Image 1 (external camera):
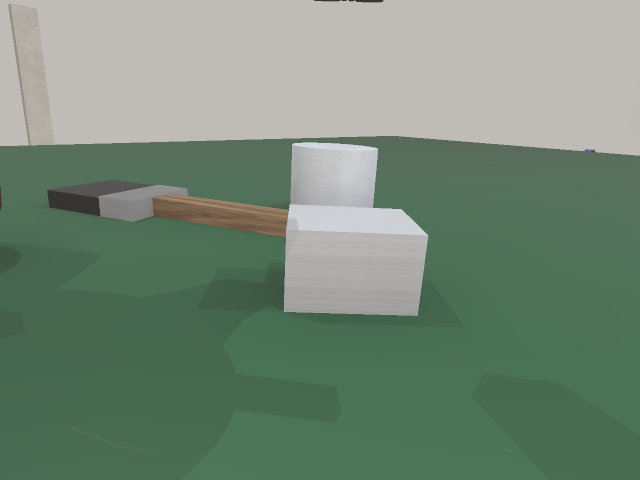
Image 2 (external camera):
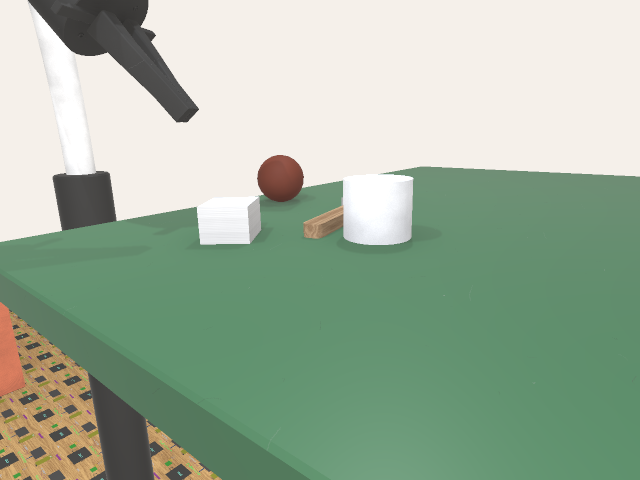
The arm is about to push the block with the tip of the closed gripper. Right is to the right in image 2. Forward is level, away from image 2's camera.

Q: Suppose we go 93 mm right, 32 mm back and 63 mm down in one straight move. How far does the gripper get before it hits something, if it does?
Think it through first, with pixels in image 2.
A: Path of the gripper's tip: [187, 115] to [298, 192]
Height above the table: 104 mm to 41 mm
Nothing is in the way.
Answer: All the way
